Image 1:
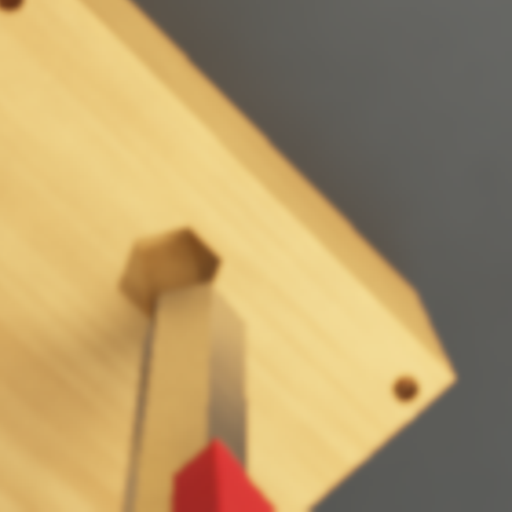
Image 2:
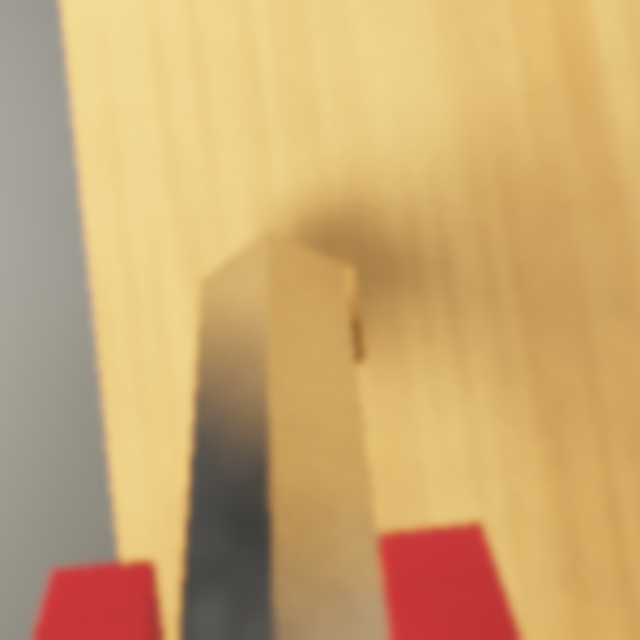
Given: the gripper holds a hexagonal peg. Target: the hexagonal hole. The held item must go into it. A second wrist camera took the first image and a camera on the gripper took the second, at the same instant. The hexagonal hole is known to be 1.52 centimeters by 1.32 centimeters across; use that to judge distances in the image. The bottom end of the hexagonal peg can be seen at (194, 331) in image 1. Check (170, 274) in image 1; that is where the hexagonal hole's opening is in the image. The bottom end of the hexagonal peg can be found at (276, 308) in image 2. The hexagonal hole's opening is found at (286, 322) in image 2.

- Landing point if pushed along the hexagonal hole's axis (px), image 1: (185, 287)
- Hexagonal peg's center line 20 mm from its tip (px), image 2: (281, 443)
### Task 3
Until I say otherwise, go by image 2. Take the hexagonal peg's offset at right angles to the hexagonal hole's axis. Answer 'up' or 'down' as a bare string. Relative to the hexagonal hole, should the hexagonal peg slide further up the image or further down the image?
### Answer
down
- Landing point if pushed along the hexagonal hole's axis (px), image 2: (279, 286)
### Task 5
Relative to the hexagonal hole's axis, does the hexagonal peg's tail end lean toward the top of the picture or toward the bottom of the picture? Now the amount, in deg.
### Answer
14° down
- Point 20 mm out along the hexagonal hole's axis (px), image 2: (280, 383)
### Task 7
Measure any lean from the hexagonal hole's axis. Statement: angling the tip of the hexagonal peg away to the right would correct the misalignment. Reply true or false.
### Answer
true
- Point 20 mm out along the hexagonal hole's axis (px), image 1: (190, 376)
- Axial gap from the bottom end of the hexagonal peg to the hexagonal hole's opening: 9.0 mm
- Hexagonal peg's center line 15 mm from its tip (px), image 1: (191, 394)
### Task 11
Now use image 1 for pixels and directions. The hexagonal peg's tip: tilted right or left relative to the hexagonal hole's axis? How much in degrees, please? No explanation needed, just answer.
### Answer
8° right
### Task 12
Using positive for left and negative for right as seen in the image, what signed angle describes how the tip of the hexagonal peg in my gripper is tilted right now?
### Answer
-8°
